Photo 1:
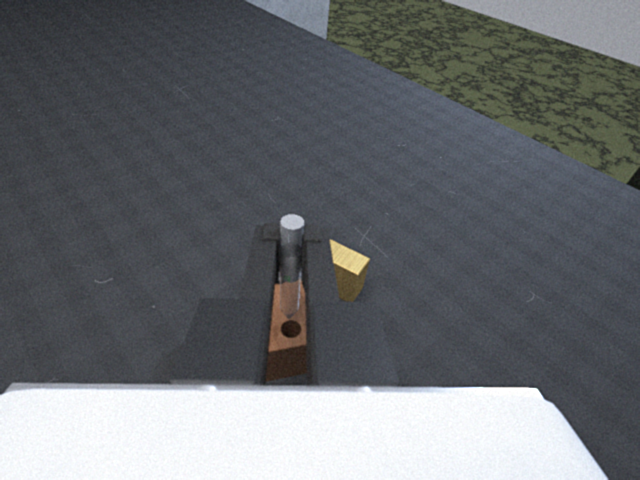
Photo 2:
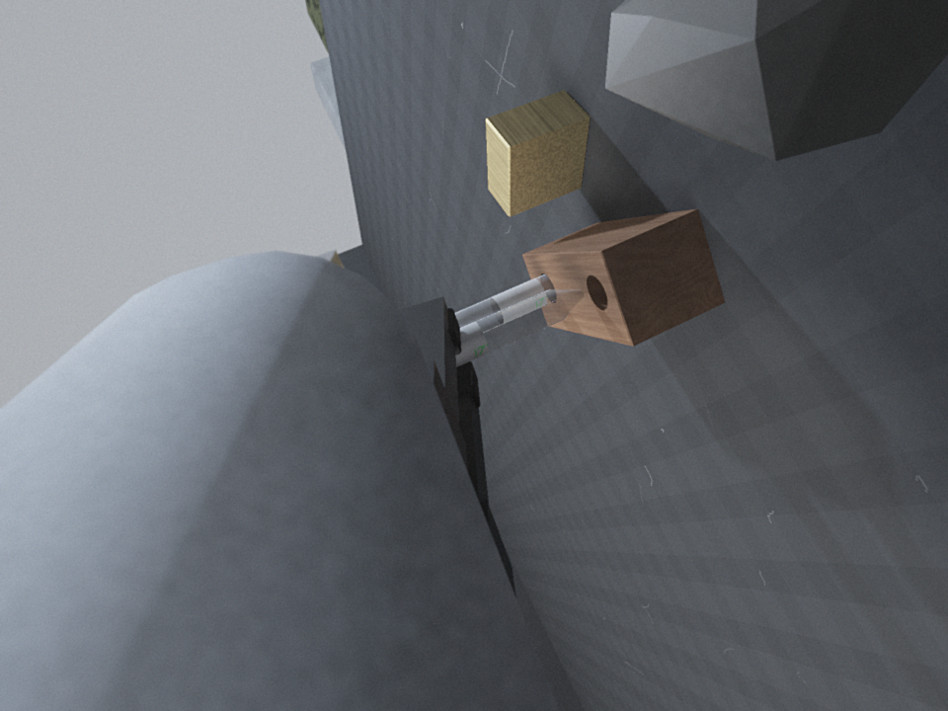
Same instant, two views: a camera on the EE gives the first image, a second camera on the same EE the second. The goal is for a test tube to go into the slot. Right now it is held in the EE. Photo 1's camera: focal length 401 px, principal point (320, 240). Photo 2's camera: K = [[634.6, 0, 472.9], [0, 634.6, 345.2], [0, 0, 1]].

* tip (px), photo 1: (288, 317)
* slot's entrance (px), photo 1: (290, 328)
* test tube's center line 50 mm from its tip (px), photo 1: (291, 249)
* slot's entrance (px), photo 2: (597, 292)
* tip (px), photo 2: (582, 293)
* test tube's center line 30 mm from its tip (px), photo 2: (491, 333)
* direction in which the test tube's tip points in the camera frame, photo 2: [0.90, -0.40, 0.17]
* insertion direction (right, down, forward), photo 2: [0.89, -0.40, 0.21]
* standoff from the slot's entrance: 1.7 mm
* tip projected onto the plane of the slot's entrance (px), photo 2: (586, 291)
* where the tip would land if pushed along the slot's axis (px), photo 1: (288, 318)
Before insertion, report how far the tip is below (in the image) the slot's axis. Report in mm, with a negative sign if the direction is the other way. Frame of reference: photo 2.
-1.6
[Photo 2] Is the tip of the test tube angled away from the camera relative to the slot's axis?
no
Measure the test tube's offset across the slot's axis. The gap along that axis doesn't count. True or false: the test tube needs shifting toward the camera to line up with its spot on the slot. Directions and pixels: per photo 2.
True
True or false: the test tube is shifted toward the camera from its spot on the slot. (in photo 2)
False
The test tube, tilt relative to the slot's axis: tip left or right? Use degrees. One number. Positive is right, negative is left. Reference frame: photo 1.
1
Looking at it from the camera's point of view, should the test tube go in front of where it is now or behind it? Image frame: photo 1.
front
